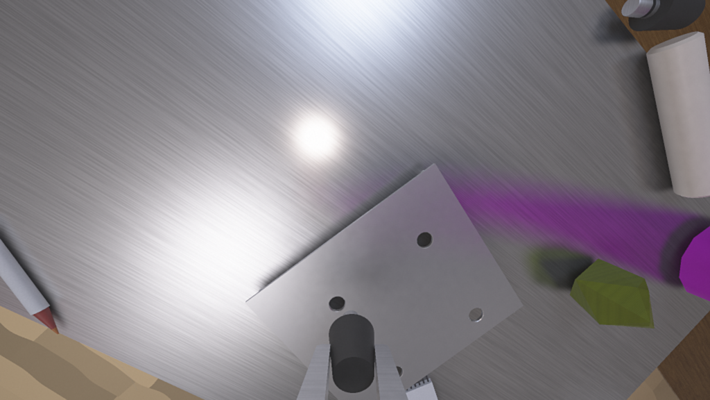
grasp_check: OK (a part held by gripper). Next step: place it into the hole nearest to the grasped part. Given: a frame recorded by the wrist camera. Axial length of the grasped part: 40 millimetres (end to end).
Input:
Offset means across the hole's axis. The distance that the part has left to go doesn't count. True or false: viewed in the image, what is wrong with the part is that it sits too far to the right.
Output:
True
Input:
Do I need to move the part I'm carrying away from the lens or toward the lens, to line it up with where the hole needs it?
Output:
I need to move it away from the lens.
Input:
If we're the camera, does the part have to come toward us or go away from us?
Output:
away from us
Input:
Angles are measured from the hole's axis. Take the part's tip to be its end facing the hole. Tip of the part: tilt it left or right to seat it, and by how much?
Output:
Left by 5.4°
